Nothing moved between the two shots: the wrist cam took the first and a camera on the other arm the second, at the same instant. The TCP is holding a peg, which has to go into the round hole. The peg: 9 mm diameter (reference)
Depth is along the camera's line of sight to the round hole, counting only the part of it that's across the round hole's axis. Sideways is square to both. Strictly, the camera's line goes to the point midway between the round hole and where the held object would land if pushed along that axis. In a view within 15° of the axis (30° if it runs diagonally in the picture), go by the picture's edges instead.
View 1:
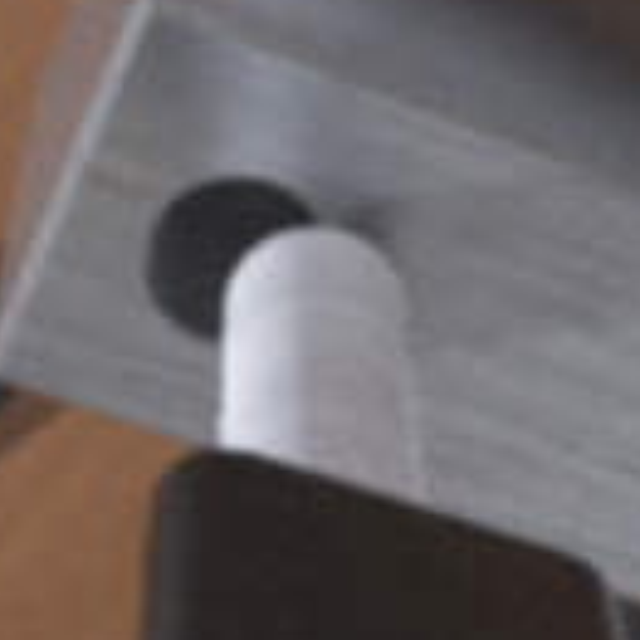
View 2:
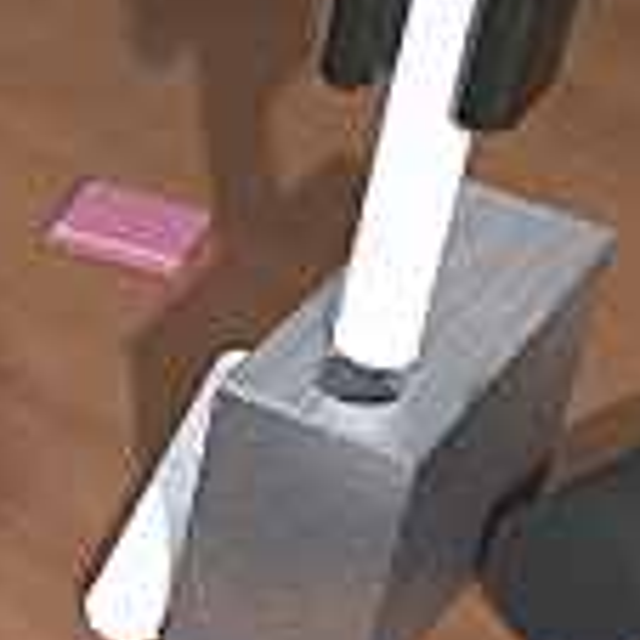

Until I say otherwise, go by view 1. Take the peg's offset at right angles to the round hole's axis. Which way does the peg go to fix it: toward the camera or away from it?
Toward the camera, 1.3 mm.
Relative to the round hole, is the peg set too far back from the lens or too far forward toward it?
Too far back from the lens, 1.3 mm.
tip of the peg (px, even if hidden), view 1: (315, 301)
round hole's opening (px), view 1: (239, 262)
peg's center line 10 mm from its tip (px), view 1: (318, 398)
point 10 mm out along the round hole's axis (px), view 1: (237, 357)
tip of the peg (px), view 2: (373, 350)
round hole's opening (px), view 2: (357, 380)
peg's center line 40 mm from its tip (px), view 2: (450, 32)
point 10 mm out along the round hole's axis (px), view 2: (375, 305)
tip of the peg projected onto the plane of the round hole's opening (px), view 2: (369, 363)
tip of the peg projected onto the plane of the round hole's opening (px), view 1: (314, 284)
